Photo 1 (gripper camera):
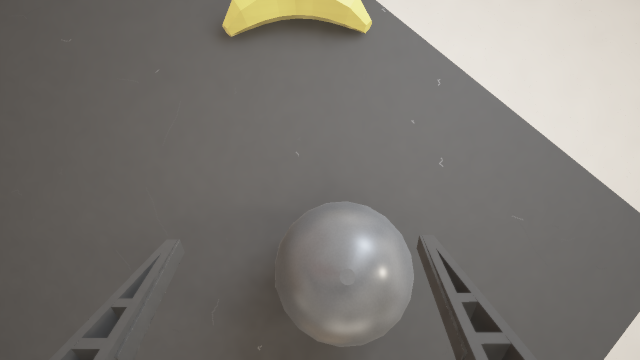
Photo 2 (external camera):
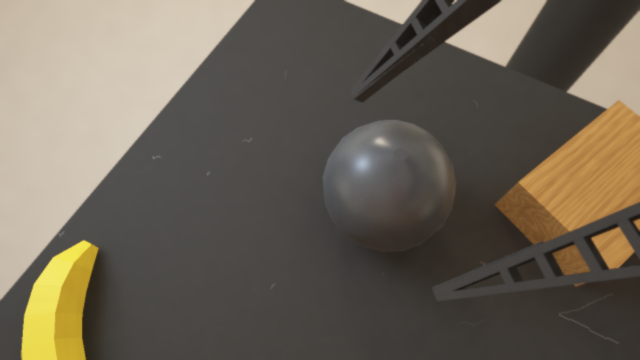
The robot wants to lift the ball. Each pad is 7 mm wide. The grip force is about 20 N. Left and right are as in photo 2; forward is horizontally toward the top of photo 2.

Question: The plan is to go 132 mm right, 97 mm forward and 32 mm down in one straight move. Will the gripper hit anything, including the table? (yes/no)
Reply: no
